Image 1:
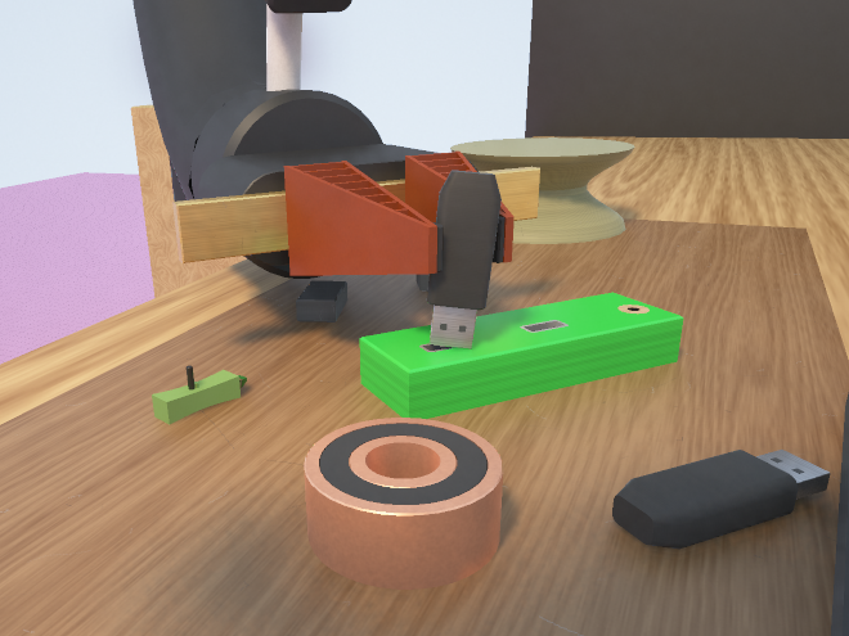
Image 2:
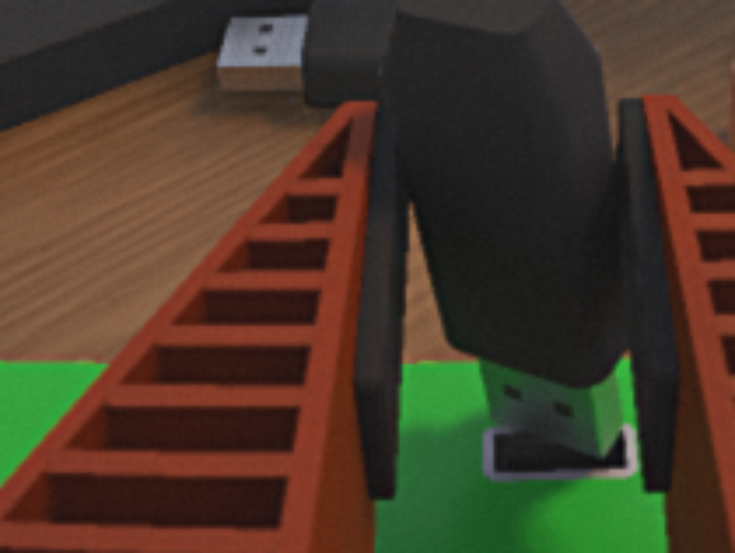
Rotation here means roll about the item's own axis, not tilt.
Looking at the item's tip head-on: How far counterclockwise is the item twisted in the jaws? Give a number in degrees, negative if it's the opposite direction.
30.6
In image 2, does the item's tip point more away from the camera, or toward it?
away
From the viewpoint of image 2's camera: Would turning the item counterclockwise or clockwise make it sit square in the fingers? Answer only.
counterclockwise
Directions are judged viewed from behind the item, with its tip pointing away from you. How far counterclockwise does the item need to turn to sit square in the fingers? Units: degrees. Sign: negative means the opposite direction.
30.6
